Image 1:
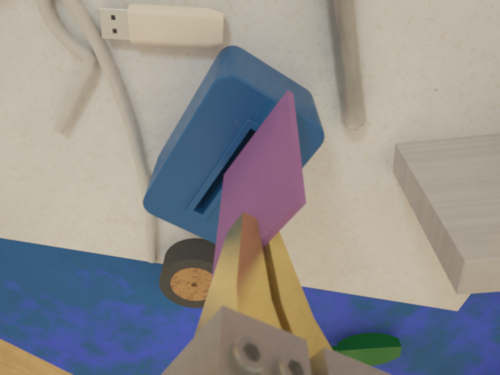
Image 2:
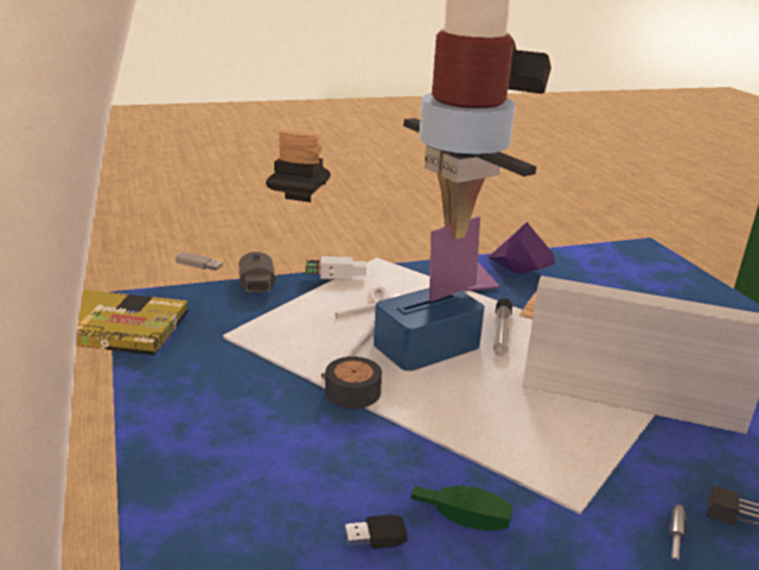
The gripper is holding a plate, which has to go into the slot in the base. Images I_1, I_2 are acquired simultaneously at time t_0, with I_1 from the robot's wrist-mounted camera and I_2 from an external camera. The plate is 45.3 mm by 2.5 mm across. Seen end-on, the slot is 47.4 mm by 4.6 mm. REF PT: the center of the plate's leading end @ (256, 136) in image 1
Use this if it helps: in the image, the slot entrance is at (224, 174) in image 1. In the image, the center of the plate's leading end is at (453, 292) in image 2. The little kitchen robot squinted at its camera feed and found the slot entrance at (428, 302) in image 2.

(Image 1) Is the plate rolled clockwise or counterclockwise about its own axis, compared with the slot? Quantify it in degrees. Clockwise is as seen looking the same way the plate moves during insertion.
0 deg
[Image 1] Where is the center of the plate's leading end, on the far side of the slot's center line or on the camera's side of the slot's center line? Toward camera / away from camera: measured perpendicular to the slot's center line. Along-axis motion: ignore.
Camera's side
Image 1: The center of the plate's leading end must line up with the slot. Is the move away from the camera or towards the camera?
Away
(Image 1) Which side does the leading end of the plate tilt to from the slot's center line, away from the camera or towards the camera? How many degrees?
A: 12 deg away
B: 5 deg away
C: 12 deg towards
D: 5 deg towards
D
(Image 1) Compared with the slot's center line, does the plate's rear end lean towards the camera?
No
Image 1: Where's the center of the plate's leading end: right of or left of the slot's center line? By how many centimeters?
1.20 cm right
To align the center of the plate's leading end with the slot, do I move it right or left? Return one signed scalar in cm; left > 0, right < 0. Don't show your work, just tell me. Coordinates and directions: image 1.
1.20
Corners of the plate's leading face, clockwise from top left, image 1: (287, 89), (293, 93), (229, 176), (224, 174)
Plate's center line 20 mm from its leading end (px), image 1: (255, 167)
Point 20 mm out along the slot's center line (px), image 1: (222, 203)
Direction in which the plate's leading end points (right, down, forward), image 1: [0.02, -0.63, 0.78]
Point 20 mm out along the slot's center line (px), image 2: (430, 278)
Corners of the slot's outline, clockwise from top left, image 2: (402, 307), (451, 294), (454, 296), (405, 310)
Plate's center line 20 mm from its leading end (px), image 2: (454, 270)
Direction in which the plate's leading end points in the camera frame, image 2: [0.01, 0.86, 0.52]
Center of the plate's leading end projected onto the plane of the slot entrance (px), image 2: (452, 295)
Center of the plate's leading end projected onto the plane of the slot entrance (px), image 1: (256, 133)
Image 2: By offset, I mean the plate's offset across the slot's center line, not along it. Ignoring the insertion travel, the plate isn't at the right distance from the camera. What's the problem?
It's too far from the camera.
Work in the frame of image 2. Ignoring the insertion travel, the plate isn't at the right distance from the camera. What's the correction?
Bring it closer to the camera.
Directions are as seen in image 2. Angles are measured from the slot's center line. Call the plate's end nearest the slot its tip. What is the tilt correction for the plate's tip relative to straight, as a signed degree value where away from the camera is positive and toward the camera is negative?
-4°
